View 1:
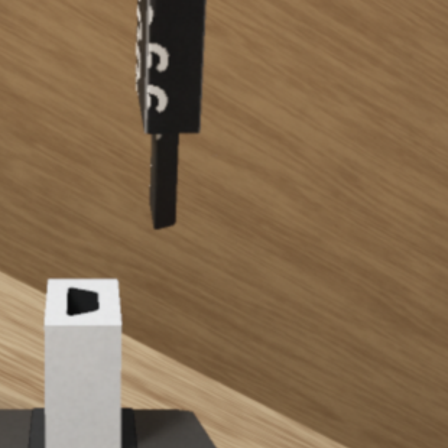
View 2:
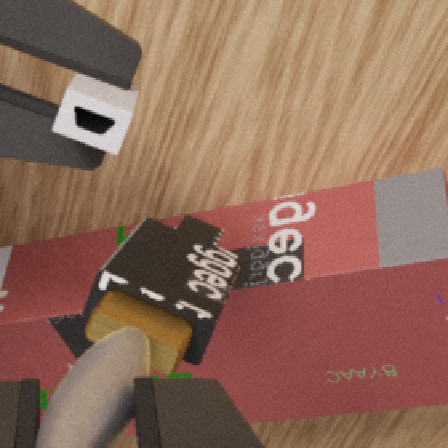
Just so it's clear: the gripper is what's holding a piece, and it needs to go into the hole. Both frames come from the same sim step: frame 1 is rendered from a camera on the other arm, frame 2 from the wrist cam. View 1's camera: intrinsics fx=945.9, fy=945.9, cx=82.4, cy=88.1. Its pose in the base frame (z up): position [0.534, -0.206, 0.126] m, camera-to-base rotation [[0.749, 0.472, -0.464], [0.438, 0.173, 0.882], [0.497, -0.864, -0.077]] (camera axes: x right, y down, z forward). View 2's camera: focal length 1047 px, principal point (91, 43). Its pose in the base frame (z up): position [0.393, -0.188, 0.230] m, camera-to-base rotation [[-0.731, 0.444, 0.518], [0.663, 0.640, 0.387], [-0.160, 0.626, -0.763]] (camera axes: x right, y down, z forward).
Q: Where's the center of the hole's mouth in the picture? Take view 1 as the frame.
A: (82, 301)
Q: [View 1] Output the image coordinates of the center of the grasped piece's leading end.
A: (162, 217)
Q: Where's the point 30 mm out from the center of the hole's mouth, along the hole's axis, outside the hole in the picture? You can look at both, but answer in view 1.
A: (82, 38)
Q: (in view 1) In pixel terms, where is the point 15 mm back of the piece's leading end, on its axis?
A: (165, 118)
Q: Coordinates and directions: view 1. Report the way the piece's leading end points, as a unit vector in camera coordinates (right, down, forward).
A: [0.00, 0.93, 0.37]
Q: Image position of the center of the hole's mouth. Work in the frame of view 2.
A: (92, 121)
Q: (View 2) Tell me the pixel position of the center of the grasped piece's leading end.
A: (202, 229)
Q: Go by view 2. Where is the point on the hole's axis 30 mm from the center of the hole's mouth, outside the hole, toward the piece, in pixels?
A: (73, 167)
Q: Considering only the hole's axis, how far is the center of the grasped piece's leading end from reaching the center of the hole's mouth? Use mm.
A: 1 mm
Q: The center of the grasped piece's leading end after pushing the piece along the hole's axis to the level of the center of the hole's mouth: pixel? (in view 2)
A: (202, 227)
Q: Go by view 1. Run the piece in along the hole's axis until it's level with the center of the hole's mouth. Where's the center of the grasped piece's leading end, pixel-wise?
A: (162, 226)
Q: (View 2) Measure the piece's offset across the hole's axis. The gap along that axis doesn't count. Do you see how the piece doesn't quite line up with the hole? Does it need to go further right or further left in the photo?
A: It needs to go further left.
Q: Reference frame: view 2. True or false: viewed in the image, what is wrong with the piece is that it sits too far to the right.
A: True
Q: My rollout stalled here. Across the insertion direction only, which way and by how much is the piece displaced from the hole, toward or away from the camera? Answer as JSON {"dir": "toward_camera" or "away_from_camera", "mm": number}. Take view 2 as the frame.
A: {"dir": "away_from_camera", "mm": 16}
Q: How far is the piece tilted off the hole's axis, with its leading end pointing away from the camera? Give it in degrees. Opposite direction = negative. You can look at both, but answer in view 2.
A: +2
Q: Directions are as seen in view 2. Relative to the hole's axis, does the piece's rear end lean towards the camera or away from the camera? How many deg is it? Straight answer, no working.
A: 2° towards
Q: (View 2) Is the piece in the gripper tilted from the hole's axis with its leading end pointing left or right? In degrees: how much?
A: 10° right
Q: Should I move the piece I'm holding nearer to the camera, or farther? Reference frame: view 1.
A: I should move it nearer.
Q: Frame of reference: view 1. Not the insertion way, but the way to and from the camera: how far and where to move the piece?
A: 26 mm closer to the camera
